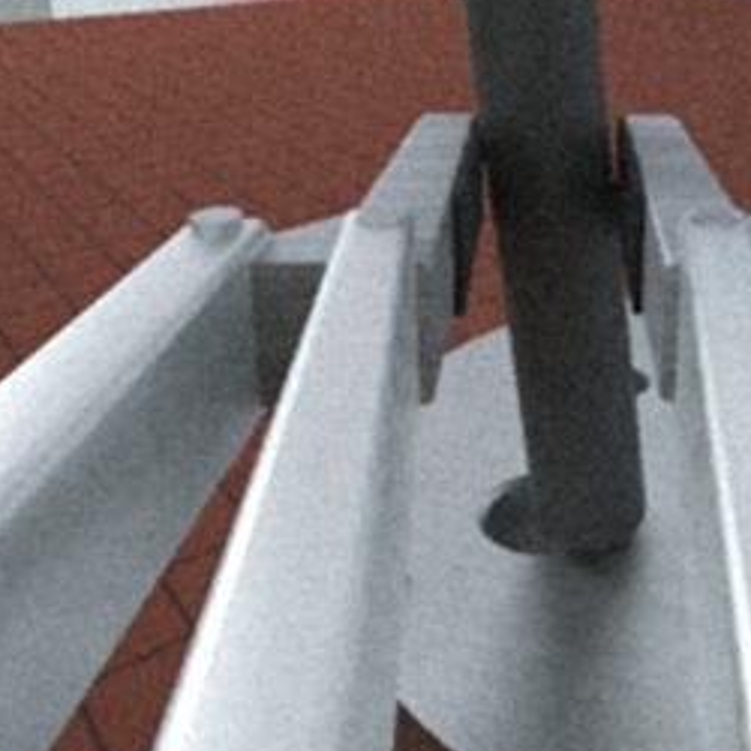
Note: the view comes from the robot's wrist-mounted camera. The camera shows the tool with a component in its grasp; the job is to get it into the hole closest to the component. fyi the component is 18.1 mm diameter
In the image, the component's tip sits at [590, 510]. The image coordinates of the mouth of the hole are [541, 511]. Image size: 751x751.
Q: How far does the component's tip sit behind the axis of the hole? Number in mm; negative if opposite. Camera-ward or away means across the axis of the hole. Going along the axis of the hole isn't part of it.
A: -3

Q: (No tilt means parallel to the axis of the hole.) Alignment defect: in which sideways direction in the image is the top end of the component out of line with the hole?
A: Left

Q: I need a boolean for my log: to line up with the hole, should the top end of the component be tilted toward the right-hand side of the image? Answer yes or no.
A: yes

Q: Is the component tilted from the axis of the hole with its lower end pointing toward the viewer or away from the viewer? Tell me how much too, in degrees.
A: 2° away

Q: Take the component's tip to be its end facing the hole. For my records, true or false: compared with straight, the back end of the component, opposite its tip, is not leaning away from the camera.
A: True

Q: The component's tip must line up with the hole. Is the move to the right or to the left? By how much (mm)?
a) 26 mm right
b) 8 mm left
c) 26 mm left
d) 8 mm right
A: b

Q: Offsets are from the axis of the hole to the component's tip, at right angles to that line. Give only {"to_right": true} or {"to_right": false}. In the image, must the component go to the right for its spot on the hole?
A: {"to_right": false}
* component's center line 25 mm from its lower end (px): [574, 374]
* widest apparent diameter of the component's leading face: 113 px
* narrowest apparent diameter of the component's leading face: 74 px
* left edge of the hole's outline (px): [484, 512]
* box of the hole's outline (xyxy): [483, 477, 598, 550]
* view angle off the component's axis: 52°
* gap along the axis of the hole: 2 mm
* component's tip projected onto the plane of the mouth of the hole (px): [590, 523]
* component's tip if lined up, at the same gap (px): [541, 498]
